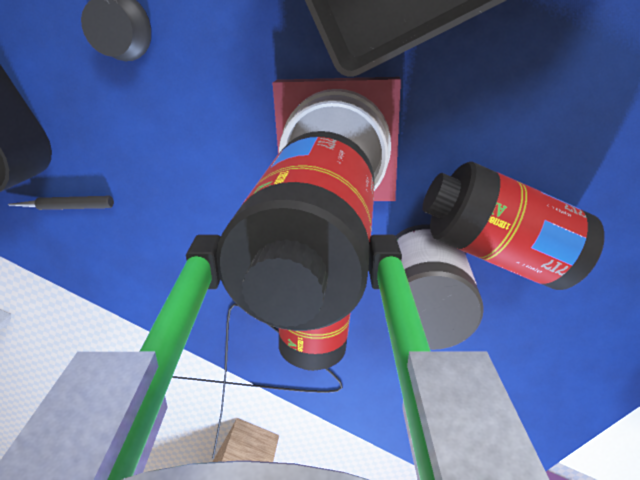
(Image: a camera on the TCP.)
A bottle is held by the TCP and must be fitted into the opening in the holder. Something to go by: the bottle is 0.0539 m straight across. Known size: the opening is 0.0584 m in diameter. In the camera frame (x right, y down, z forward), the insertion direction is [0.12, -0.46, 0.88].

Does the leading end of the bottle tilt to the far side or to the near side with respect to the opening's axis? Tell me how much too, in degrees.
Near side, 1°
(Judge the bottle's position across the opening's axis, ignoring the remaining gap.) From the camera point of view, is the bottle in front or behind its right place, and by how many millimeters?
Behind, 2.8 mm
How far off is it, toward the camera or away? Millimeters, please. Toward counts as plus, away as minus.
-2.8 mm
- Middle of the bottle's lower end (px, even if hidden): [323, 181]
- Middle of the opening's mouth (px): [332, 157]
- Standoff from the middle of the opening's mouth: 35.8 mm
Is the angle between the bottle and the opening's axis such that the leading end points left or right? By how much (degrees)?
Right, 1°
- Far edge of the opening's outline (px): [319, 200]
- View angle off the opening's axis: 17°
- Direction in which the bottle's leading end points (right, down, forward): [0.14, -0.47, 0.87]
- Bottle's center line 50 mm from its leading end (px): [308, 222]
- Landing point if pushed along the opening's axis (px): [329, 160]
